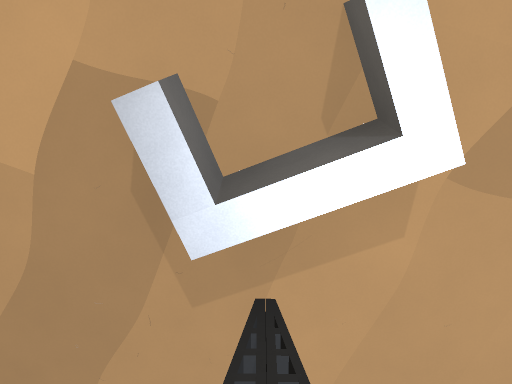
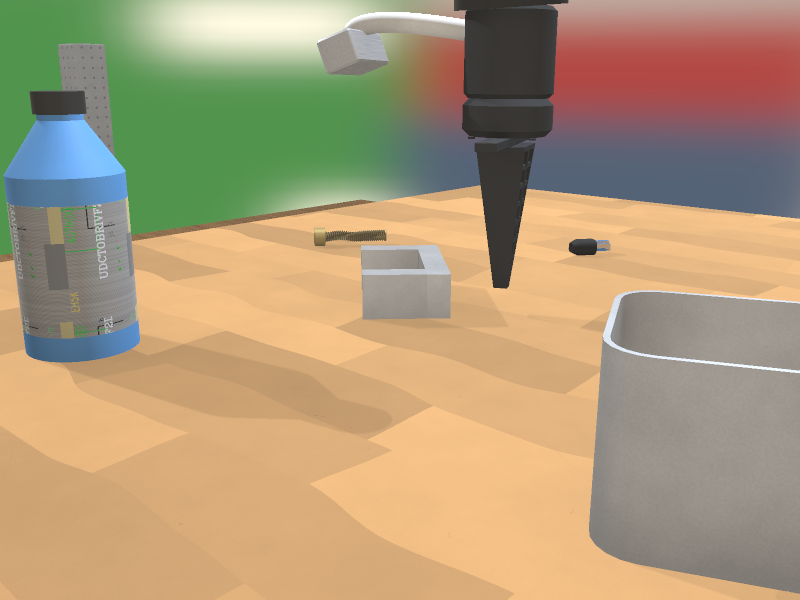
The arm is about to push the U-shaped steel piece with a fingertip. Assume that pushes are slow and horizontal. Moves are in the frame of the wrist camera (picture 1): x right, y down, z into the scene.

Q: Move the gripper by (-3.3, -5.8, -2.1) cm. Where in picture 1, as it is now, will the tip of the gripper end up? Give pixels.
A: (177, 167)

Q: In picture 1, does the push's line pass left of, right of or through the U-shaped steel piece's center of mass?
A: Left of it

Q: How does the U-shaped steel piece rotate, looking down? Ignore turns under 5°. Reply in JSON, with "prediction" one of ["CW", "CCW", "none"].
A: {"prediction": "CW"}
